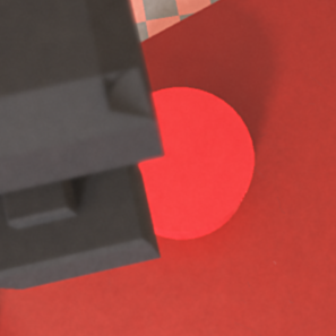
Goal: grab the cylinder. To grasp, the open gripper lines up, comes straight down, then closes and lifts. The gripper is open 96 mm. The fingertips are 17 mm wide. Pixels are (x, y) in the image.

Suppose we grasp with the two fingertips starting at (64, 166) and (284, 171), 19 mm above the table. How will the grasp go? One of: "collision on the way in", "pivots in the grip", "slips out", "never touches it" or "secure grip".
secure grip
